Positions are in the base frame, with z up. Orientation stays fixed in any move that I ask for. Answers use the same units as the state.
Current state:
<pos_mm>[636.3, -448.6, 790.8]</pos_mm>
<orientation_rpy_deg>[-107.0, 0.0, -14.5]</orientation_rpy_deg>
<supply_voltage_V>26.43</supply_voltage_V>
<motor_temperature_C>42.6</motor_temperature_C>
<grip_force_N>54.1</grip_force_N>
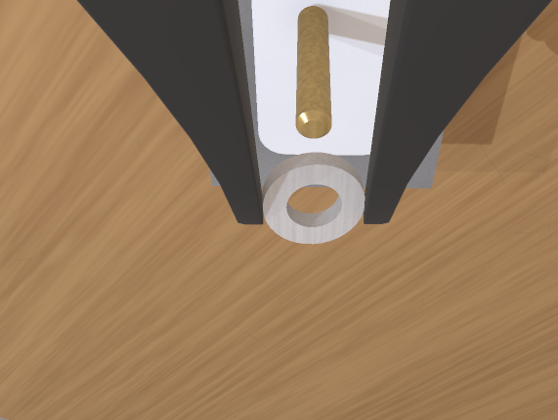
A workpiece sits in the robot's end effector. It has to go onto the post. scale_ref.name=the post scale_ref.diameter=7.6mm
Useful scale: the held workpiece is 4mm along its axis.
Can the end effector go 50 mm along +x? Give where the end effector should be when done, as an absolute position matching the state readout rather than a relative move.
[686.3, -448.6, 790.8]
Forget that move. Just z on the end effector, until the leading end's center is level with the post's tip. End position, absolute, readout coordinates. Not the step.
[636.3, -448.6, 775.6]
